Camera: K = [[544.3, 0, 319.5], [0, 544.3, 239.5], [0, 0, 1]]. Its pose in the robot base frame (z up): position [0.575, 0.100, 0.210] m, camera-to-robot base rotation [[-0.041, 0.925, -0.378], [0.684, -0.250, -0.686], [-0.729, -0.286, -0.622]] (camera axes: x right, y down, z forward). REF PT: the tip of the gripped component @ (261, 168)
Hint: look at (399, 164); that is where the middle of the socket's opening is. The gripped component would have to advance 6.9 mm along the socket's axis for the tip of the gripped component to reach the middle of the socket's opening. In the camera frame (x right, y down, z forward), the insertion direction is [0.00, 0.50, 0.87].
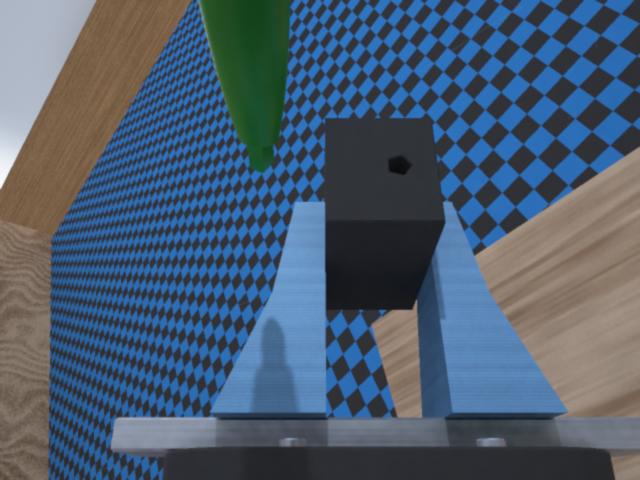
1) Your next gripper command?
Tilt the gripped component's rear end 3° left and 5° to the far side, pivoting on its tip. Move the gripped component 25.9 mm right and 7.3 mm to the far side. Then slide it straight in.
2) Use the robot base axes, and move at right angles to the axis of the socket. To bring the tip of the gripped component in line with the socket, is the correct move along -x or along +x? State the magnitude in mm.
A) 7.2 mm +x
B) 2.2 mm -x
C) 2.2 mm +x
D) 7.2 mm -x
D
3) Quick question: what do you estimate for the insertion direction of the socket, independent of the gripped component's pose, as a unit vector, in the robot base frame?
[0.13, -0.72, -0.68]
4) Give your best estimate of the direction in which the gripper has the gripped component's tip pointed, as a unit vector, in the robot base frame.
[0.04, -0.75, -0.65]
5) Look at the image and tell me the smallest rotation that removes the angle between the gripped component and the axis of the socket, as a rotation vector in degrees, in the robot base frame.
[3, -3, 4]
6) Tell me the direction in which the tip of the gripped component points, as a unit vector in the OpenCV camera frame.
[-0.04, 0.42, 0.91]
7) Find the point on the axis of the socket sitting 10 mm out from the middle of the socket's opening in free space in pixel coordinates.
(406, 130)
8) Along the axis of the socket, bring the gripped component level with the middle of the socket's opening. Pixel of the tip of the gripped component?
(265, 190)
